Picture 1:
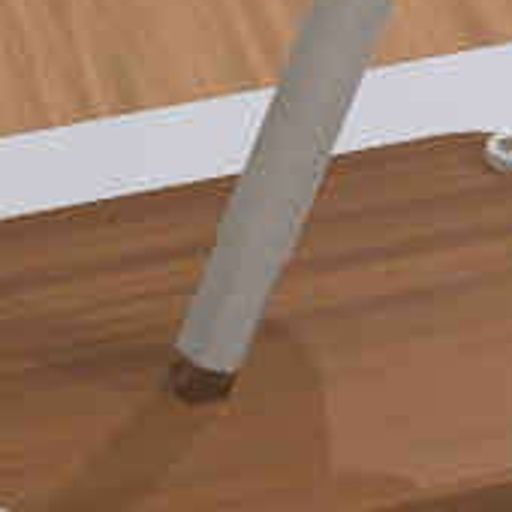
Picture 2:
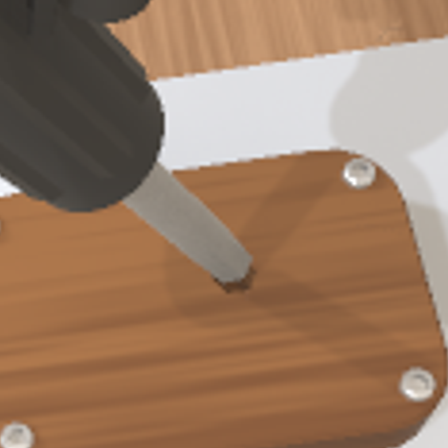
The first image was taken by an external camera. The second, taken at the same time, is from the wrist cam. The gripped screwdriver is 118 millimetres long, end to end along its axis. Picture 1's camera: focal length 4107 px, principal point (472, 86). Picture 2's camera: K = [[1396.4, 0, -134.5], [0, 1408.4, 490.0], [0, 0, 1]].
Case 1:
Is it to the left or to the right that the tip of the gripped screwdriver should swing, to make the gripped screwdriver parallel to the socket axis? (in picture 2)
left
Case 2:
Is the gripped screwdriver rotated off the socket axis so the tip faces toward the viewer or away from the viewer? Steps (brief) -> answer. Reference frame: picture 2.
Tip at (231, 263)
50 mm back along its center line: (103, 148)
If it were straight, that would be at (302, 16)
The difference has a component of 137.1 px toward the viewer
At about 8.11 px/mm, that's 137.1 / 8.11 = 16.9 mm
Its tail end leans asin(16.9 / 50) = 20° that way, so its tip points away from the viewer
Answer: away
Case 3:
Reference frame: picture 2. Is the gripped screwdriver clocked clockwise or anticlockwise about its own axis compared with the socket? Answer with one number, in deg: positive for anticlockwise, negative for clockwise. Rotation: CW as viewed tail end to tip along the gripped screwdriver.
-6
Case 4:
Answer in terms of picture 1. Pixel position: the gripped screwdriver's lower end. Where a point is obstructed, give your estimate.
(207, 358)
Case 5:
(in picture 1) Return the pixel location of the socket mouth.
(199, 380)
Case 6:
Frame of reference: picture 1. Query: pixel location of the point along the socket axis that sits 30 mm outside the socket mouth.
(190, 73)
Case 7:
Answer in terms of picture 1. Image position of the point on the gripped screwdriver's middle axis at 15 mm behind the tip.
(275, 190)
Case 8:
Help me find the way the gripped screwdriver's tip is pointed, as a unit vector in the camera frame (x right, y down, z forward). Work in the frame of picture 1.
[-0.37, 0.89, 0.28]
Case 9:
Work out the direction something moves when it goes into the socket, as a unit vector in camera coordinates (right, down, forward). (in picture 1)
[-0.02, 0.81, 0.59]
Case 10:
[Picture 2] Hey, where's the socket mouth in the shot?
(234, 274)
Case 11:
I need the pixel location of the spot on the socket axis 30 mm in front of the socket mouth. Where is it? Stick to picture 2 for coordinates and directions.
(271, 146)
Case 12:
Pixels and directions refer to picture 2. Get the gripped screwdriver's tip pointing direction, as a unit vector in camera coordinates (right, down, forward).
[0.50, 0.10, 0.86]
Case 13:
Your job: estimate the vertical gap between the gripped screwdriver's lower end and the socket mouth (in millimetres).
2.4
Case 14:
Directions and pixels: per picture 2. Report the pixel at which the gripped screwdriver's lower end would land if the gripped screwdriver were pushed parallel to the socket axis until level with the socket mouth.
(229, 272)
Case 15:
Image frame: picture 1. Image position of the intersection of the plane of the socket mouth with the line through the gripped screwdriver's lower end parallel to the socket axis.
(208, 382)
